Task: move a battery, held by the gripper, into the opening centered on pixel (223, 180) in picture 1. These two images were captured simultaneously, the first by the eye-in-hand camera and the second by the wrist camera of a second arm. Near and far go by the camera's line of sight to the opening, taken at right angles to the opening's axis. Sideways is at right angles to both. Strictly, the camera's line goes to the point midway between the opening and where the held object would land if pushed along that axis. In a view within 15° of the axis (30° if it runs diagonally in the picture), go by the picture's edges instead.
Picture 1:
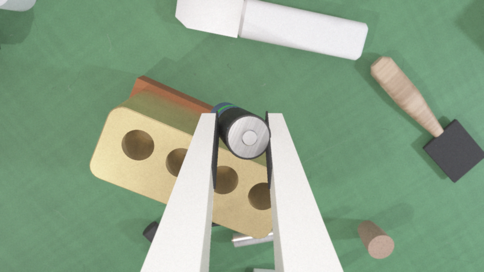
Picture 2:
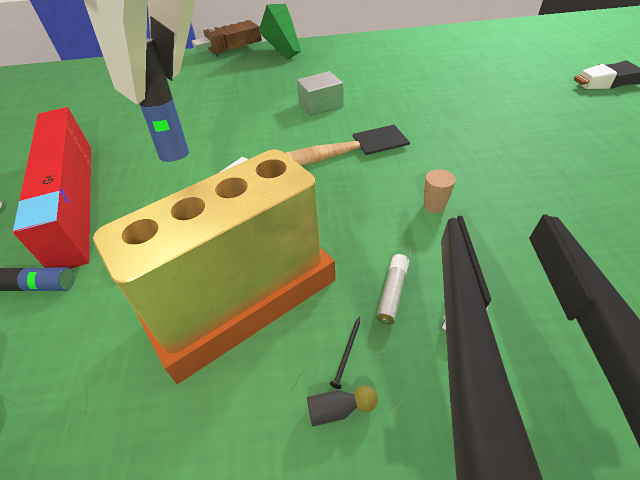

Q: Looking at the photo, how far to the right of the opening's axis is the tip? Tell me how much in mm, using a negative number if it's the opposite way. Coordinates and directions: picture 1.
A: +2.4
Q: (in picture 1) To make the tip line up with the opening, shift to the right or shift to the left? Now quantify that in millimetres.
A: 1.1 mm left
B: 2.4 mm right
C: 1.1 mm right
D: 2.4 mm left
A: D
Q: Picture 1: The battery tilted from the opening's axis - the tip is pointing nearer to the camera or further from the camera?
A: further
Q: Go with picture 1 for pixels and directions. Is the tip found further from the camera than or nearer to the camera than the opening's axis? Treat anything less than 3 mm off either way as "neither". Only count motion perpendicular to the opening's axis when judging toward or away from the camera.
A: nearer
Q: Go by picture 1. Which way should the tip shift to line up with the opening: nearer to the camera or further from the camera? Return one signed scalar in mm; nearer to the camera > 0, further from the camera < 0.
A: -32.8
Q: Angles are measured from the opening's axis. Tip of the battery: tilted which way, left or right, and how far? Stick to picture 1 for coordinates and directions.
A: 7.6° to the left
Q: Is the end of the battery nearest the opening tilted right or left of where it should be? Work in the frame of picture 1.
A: left
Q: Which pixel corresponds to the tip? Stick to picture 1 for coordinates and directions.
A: (225, 118)
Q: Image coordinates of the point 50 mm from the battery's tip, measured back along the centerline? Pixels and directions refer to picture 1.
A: (248, 137)
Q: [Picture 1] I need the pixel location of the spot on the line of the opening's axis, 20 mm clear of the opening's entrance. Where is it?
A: (223, 197)
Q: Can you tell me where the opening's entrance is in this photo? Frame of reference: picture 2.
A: (231, 187)
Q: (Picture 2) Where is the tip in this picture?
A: (174, 155)
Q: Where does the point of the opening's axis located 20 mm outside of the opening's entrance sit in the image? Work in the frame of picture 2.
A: (221, 151)
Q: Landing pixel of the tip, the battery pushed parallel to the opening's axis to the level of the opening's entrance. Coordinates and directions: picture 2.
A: (179, 168)
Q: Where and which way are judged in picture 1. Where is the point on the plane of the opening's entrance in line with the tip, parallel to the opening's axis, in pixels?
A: (224, 114)
